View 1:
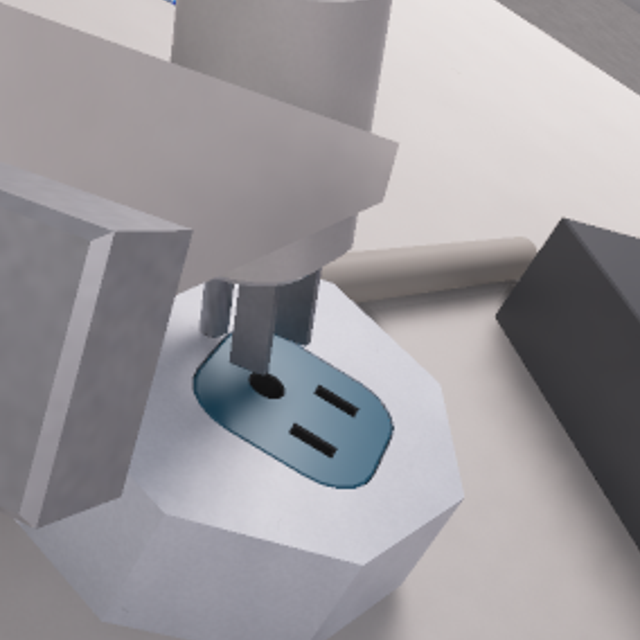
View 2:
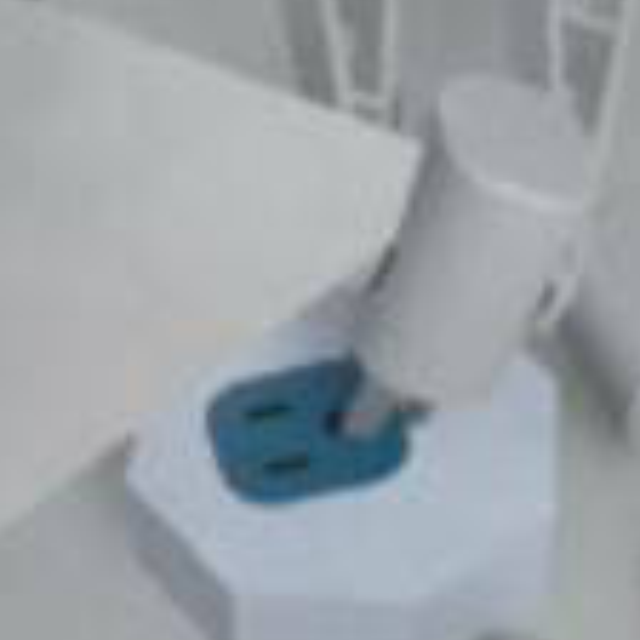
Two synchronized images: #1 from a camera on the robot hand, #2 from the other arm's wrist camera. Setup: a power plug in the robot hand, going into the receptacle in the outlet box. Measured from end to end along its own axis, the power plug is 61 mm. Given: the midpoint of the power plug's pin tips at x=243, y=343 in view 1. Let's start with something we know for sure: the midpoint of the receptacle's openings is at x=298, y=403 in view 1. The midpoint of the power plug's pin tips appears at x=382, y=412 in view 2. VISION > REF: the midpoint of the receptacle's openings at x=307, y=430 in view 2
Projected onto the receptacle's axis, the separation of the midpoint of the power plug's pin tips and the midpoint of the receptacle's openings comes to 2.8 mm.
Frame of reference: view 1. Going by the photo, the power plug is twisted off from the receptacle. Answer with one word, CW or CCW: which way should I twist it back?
CCW
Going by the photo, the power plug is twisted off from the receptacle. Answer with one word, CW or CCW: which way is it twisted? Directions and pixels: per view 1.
CW
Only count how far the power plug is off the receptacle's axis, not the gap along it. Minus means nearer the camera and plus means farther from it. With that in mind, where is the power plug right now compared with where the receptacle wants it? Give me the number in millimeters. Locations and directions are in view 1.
+3.1 mm
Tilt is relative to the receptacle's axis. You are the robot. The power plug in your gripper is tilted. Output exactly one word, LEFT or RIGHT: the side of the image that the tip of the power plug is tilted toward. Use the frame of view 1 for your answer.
RIGHT
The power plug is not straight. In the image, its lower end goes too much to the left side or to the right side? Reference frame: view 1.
right
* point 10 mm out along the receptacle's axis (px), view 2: x=306, y=390
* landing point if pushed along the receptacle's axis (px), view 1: x=236, y=356
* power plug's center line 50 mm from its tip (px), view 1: x=282, y=45
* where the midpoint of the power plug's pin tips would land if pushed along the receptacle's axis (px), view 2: x=382, y=423
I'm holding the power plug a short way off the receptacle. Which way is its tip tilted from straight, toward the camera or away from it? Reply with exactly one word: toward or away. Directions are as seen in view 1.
toward
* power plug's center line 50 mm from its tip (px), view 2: x=493, y=190
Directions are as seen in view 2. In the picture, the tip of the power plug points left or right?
left
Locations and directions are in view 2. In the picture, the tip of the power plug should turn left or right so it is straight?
right
